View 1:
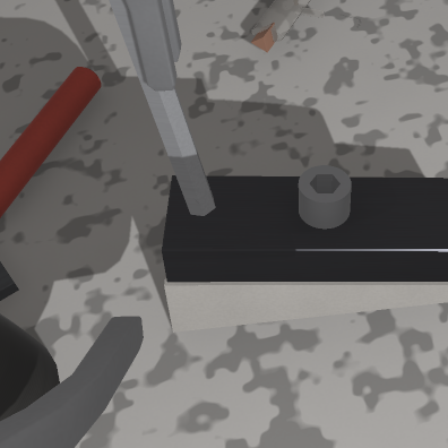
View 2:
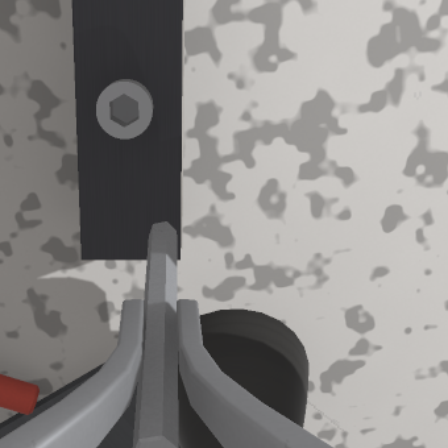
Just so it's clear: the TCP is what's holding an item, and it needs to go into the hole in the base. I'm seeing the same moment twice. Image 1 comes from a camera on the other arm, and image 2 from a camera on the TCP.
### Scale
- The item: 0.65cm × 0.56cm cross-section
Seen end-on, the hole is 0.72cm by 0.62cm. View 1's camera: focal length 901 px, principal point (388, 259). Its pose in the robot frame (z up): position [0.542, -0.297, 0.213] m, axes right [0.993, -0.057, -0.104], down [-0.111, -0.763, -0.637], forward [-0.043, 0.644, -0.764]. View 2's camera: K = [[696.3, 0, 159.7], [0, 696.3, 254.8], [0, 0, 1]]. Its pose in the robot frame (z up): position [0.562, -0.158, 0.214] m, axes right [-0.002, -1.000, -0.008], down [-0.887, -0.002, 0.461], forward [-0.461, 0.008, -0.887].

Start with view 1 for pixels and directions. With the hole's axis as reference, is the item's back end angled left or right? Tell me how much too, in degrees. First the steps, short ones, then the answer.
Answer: Tip at (202, 207)
30 mm back along its center line: (164, 102)
If it were straight, that would be at (189, 102)
The difference has a component of 25.3 px left
At about 5.19 px/mm, that's 25.3 / 5.19 = 4.9 mm
Its back end leans asin(4.9 / 30) = 9° that way, so its tip points right
So: left, 9°
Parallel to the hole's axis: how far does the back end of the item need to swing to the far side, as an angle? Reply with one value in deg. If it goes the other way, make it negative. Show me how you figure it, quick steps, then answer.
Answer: Tip at (202, 207)
30 mm back along its center line: (164, 102)
If it were straight, that would be at (189, 102)
The difference has a component of 2.0 px to the far side
At about 3.31 px/mm, that's 2.0 / 3.31 = 0.6 mm
Its back end leans asin(0.6 / 30) = 1° that way, so its tip points to the near side
So: -1
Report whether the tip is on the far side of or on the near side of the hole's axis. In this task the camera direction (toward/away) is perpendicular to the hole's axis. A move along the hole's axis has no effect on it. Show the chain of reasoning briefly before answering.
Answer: Tip at (202, 207), hole at (324, 183)
Gap along the axis ≈ 0.6 mm
Pushed straight in, it lands at (202, 209)
Its miss has a component of 20.7 px to the near side
Scale that way ≈ 3.16 px/mm
Offset = 20.7 / 3.16 = 6.6 mm
So: near side
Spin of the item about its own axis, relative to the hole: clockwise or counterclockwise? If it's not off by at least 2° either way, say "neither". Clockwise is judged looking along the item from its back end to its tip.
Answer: clockwise
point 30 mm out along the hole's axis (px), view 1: (327, 80)
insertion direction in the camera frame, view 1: [-0.07, 0.65, 0.76]
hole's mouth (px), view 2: (124, 110)
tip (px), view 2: (162, 232)
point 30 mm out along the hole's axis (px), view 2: (114, 128)
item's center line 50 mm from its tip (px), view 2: (158, 363)
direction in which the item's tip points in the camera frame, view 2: [0.02, -0.45, 0.89]
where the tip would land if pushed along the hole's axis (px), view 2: (162, 232)
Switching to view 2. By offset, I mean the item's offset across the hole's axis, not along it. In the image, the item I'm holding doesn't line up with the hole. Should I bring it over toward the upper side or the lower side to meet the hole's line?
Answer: upper
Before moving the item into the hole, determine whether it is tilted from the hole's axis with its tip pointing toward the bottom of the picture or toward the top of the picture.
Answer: up
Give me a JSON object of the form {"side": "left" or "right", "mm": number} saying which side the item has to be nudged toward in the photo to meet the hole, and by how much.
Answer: {"side": "left", "mm": 8.4}
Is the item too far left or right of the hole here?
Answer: right
